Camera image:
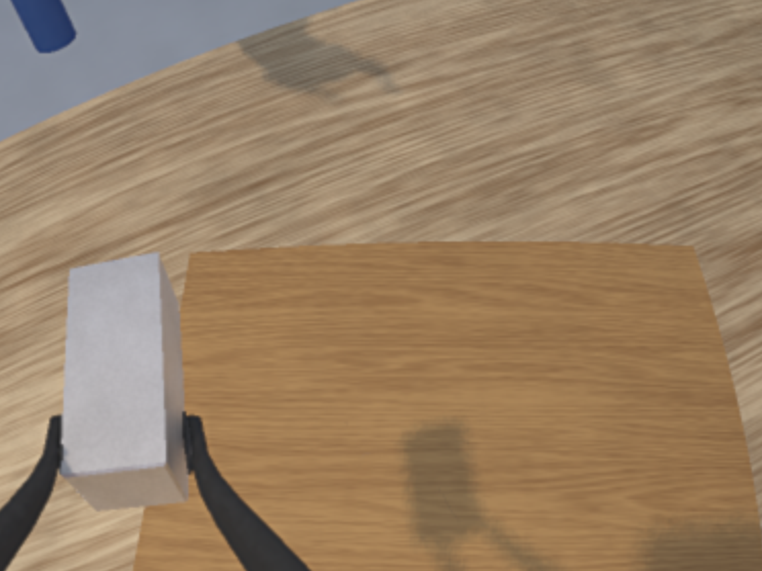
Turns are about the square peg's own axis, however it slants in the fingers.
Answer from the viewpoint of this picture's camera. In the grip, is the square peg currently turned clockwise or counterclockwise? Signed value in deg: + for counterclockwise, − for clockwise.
16
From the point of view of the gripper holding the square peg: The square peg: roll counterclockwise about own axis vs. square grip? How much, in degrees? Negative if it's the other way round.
16
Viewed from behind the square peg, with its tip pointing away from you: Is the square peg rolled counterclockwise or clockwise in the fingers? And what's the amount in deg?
16° counterclockwise
